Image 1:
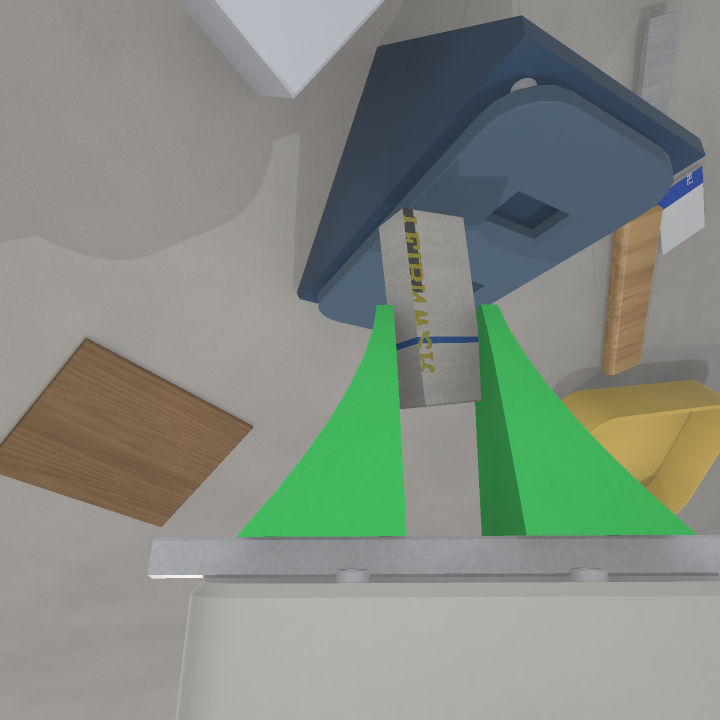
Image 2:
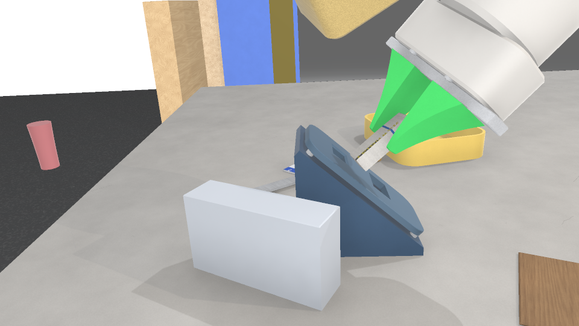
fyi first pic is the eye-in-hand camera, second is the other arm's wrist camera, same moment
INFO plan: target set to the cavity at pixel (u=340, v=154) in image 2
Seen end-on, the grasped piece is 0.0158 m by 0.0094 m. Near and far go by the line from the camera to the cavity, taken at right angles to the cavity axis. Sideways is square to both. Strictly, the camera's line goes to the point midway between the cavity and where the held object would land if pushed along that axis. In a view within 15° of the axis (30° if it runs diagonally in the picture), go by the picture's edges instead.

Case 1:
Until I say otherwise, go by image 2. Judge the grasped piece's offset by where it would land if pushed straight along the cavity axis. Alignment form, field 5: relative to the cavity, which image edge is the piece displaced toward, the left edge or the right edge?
Right edge
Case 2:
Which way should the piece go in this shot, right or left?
It should go left.
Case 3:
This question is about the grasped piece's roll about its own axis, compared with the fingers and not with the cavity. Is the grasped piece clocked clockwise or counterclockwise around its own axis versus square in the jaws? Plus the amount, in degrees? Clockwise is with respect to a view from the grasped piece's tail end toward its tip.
clockwise, 28.1°
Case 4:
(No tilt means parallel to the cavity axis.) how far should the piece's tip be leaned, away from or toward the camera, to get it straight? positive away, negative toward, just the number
+14.1°
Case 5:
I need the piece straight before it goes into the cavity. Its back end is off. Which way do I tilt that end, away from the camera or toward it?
Toward the camera.
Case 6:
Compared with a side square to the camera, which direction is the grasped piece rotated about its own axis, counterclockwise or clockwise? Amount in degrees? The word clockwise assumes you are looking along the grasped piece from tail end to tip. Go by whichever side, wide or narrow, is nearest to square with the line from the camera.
counterclockwise, 20.2°
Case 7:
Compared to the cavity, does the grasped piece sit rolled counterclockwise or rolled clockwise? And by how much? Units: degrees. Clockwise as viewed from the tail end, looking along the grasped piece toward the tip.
counterclockwise, 0.9°
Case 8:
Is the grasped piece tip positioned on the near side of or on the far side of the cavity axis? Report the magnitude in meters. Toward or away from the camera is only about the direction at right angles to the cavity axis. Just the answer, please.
near side, 0.029 m
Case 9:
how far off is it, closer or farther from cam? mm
closer, 29 mm
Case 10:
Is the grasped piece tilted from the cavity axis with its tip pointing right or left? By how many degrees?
left, 5.9°
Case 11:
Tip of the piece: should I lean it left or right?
Right.
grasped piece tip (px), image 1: (420, 221)
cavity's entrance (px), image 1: (527, 221)
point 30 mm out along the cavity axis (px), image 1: (545, 330)
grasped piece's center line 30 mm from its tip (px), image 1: (437, 357)
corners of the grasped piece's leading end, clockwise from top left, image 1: (378, 226), (402, 206), (463, 216), (436, 233)
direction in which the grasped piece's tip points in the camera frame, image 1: [-0.10, -0.99, 0.12]
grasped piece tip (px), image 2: (357, 162)
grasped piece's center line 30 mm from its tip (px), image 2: (394, 130)
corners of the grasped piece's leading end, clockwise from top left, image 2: (349, 154), (356, 160), (365, 171), (358, 165)
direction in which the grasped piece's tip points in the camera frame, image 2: [-0.75, 0.66, 0.07]
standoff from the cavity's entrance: 0.010 m
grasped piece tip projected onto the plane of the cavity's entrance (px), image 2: (346, 174)
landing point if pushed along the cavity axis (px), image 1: (418, 185)
